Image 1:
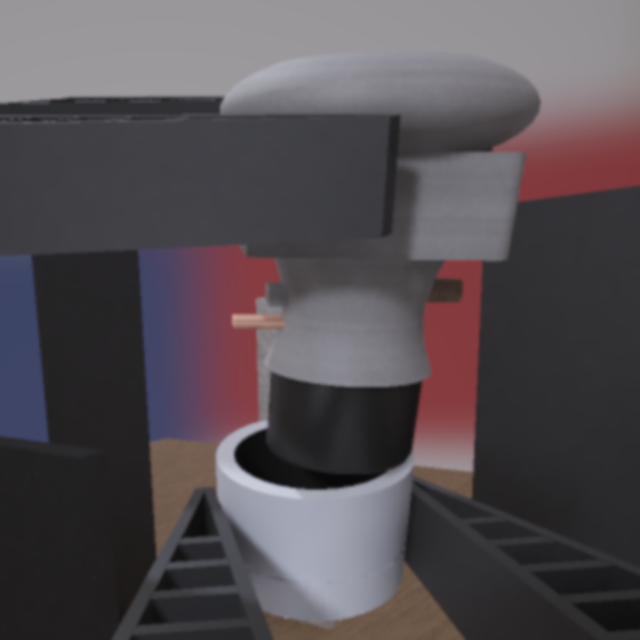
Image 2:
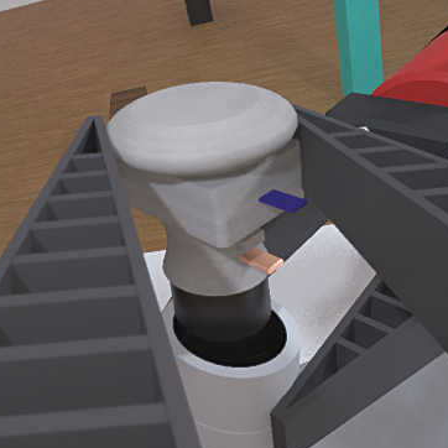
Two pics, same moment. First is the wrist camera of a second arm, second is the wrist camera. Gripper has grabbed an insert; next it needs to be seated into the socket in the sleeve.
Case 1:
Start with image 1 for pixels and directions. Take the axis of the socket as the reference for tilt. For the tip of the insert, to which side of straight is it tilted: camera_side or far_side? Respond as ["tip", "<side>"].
["tip", "camera_side"]

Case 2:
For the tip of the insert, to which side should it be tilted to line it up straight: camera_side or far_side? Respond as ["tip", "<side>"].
["tip", "far_side"]

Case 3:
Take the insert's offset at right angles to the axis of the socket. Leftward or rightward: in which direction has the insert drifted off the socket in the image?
Rightward

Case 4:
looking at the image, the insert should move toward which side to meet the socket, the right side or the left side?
the left side

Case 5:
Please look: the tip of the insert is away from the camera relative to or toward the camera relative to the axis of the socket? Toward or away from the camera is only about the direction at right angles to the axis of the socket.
toward

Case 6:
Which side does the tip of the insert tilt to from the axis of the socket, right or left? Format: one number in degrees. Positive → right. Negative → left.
-3

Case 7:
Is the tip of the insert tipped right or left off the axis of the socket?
left

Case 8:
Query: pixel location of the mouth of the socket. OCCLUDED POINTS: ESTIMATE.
[312, 452]

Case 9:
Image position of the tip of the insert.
[337, 449]

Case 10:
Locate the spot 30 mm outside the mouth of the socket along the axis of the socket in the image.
[317, 294]

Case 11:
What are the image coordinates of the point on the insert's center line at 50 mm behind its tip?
[368, 154]

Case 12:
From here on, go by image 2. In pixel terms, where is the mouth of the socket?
[228, 326]

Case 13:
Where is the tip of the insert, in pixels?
[222, 310]

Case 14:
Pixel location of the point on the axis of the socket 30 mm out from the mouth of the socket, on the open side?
[228, 229]

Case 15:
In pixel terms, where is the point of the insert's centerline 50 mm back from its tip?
[199, 146]

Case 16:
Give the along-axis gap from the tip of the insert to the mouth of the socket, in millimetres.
1.6 mm

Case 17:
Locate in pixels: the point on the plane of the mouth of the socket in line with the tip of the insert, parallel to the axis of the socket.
[222, 314]

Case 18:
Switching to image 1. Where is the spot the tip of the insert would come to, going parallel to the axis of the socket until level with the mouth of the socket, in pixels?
[336, 457]

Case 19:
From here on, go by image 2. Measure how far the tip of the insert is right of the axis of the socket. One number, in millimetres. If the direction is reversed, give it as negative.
-1.6

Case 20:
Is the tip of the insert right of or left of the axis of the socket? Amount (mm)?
left, 1.6 mm
